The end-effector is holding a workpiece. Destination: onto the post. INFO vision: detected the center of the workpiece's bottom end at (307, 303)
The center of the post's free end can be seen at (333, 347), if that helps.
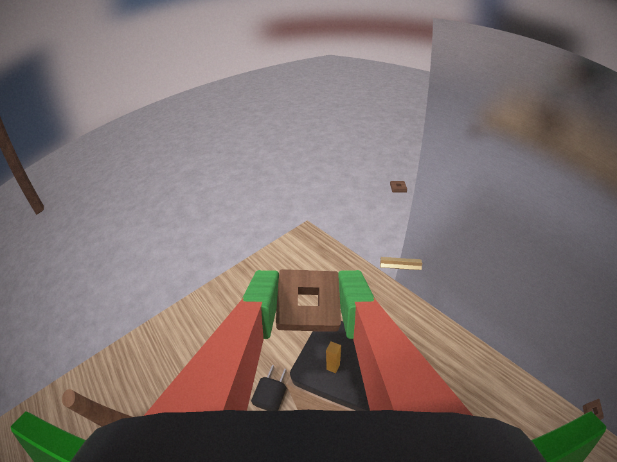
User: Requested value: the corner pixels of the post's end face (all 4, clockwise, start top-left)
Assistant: (330, 341), (341, 345), (336, 354), (325, 350)
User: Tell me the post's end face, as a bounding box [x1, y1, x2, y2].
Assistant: [325, 341, 341, 354]
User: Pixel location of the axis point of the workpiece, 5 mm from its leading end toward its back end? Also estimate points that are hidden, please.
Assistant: (308, 298)
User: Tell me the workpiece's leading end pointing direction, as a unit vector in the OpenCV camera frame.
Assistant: [-0.05, 0.65, 0.76]
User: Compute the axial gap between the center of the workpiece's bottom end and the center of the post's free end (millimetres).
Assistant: 37.5 mm
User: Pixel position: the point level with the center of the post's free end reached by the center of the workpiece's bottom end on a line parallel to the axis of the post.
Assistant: (312, 342)
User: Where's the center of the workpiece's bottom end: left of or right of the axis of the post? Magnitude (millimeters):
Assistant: Left, 10.9 mm
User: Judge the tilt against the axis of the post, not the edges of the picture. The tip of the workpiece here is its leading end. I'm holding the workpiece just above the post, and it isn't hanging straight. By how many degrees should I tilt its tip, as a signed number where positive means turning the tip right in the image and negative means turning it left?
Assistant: 6°
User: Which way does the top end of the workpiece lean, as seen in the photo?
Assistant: Right
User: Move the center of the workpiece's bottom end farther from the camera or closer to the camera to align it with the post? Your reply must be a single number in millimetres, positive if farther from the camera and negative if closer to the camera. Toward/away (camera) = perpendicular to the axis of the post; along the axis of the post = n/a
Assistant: -4.3
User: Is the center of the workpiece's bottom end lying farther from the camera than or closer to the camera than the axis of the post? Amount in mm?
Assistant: Farther, 4.3 mm
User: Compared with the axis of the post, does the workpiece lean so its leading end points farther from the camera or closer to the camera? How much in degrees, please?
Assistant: Farther, 8°
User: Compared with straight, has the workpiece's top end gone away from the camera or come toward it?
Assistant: Toward
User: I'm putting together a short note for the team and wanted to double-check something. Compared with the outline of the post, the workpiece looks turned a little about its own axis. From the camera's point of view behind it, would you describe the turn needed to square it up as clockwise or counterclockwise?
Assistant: Clockwise
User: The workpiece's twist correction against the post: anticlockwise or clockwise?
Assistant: The twist correction is clockwise.
